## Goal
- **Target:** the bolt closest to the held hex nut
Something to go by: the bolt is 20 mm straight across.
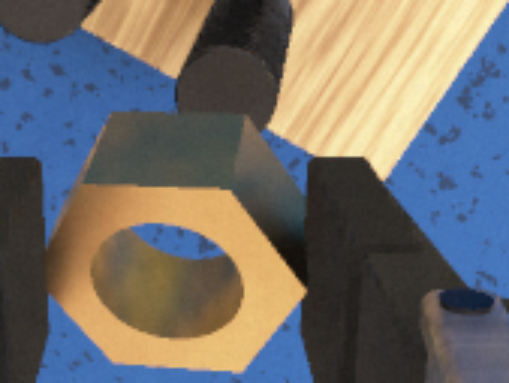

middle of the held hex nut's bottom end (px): [187, 204]
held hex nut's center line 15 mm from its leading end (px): [169, 273]
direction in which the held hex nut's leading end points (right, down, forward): [0.17, -0.62, 0.77]
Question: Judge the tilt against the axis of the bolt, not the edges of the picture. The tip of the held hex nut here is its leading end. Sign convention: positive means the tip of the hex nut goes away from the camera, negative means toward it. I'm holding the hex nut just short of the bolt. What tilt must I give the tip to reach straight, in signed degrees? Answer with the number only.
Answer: 13
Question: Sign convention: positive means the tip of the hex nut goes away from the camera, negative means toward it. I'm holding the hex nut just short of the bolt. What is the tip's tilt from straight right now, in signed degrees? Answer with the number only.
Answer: -13
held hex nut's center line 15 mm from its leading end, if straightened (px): [171, 253]
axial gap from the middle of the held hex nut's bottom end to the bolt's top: 47.2 mm
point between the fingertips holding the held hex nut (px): [174, 249]
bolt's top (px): [225, 97]
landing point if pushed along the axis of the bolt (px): [224, 97]
